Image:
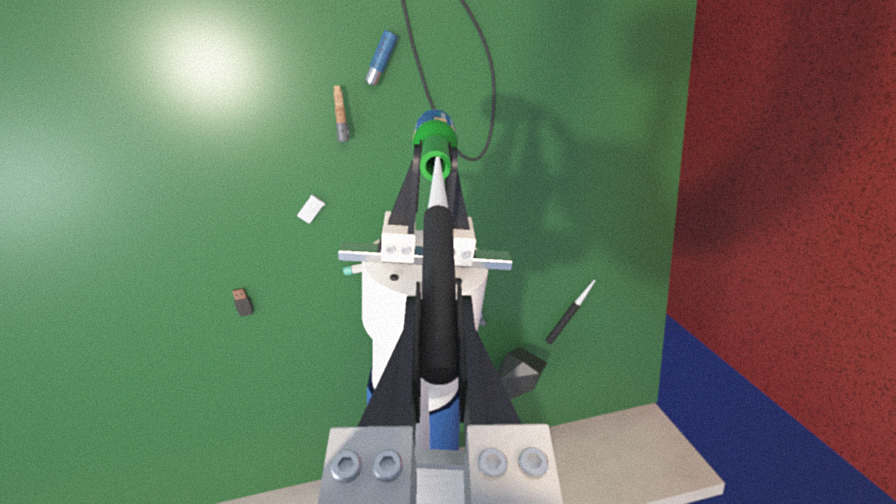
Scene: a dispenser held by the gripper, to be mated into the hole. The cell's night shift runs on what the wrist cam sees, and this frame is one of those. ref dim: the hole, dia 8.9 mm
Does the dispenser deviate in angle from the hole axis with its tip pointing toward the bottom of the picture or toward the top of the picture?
up
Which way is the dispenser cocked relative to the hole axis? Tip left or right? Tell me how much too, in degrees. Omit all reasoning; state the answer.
0°
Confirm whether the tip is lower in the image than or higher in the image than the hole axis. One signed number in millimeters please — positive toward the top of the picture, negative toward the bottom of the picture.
4.7
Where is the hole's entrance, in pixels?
(435, 166)
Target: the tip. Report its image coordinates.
(437, 158)
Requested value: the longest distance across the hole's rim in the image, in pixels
20 px
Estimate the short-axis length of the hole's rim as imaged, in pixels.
20 px
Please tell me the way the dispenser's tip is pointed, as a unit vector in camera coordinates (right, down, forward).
[-0.02, -0.69, 0.73]
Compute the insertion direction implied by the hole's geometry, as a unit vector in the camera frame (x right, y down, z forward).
[-0.03, -0.40, 0.92]
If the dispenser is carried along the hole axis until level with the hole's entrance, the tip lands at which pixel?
(437, 155)
